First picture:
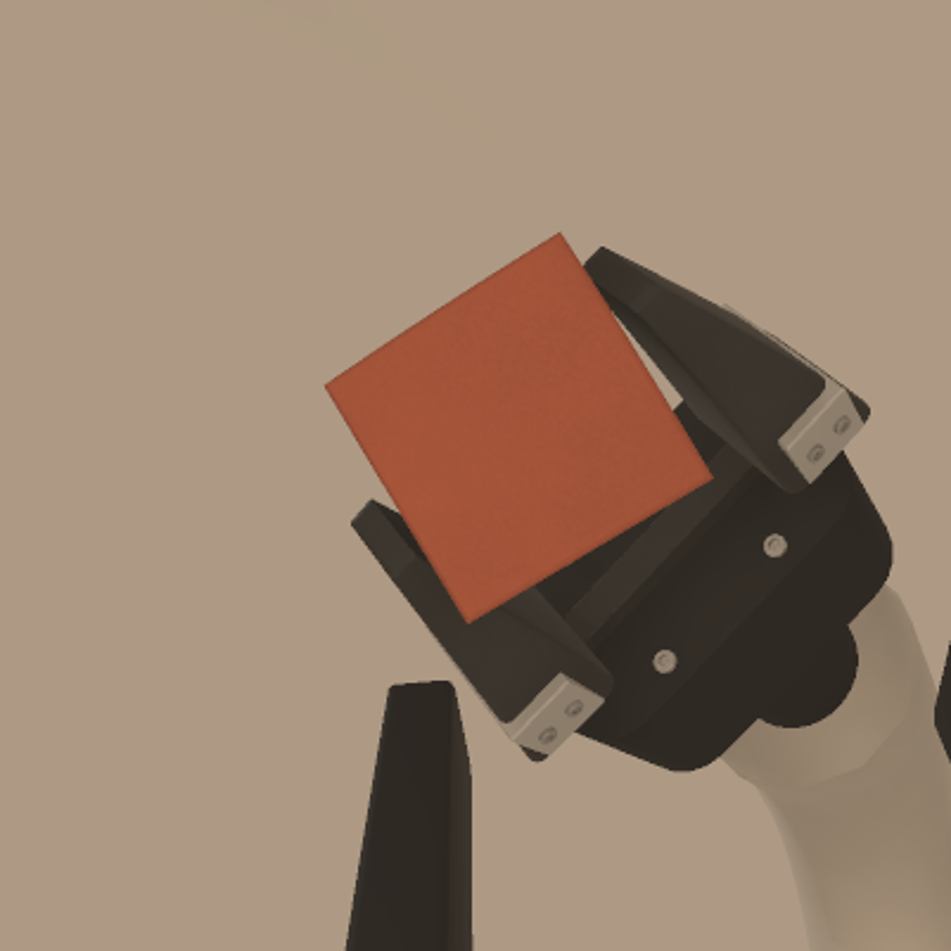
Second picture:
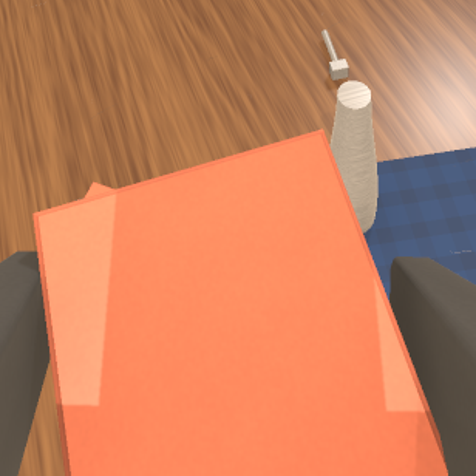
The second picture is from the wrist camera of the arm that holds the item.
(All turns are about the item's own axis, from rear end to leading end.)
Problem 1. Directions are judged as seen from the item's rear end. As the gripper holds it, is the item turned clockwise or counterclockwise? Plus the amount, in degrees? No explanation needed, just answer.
Counterclockwise, 16°
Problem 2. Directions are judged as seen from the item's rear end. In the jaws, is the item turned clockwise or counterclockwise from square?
Counterclockwise
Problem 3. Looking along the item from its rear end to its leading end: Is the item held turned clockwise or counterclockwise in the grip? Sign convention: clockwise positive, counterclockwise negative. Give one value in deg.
-16
